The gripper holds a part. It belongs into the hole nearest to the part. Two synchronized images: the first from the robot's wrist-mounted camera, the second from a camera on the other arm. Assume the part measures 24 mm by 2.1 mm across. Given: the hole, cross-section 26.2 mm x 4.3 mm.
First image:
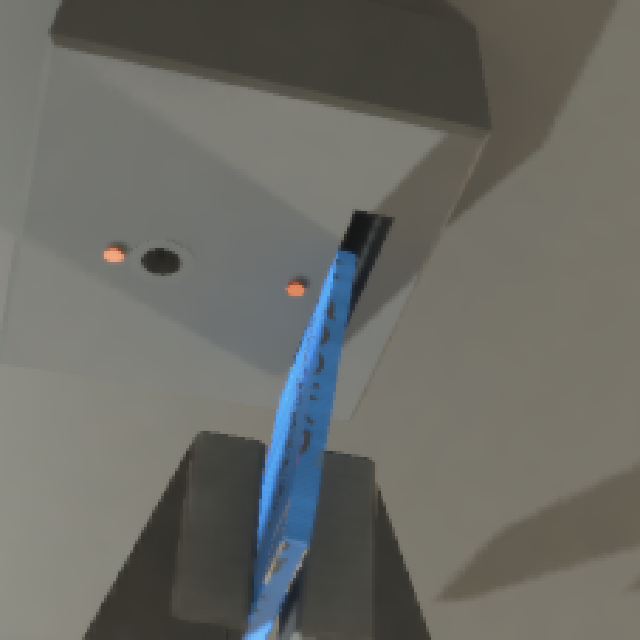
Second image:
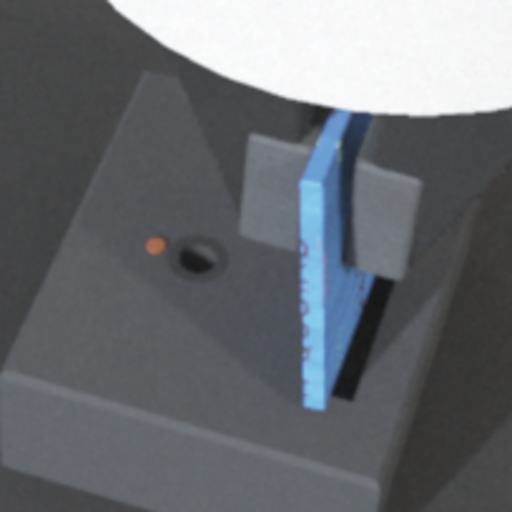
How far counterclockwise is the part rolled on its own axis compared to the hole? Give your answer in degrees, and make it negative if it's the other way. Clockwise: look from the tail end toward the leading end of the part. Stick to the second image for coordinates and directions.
0.0
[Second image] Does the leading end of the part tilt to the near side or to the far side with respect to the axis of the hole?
Near side
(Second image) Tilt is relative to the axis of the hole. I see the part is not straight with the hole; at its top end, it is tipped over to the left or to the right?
It is tipped to the left.
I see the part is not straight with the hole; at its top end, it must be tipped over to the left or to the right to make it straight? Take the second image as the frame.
It must be tipped to the right.
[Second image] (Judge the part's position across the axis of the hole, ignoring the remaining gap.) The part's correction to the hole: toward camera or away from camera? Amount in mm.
Away from camera, 4.4 mm.
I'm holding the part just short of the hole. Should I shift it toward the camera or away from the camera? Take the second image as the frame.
I should shift it away from the camera.
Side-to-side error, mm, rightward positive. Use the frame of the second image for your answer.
-1.8 mm
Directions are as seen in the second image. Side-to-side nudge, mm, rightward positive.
1.8 mm
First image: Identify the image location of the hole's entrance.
[340, 295]
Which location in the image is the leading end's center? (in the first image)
[317, 327]
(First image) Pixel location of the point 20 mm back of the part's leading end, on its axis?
[285, 493]
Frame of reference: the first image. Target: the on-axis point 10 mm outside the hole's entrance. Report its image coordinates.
[338, 376]
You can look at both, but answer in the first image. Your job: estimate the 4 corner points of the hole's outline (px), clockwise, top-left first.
[354, 209], [394, 218], [327, 370], [291, 364]
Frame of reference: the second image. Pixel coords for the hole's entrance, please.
[365, 306]
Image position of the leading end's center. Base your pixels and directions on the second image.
[344, 329]
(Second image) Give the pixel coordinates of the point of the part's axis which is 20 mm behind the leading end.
[344, 193]
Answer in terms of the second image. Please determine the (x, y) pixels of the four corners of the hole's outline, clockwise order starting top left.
[378, 217], [414, 227], [352, 402], [314, 391]
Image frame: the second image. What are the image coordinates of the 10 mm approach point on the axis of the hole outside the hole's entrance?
[377, 248]
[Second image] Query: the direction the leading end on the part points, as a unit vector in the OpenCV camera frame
[0.06, 0.65, 0.76]
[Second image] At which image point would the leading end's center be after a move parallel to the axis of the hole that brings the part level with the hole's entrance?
[343, 334]
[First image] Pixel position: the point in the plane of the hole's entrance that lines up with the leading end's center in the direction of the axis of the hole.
[317, 319]
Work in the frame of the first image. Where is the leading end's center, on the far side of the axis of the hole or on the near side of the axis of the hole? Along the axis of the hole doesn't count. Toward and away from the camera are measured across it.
Far side
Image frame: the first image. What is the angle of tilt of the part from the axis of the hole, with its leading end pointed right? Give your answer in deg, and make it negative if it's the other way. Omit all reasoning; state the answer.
6.6
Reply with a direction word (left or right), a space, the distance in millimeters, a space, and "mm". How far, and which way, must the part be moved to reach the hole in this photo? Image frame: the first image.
right 2.3 mm
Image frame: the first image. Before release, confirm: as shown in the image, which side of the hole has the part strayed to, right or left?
Left
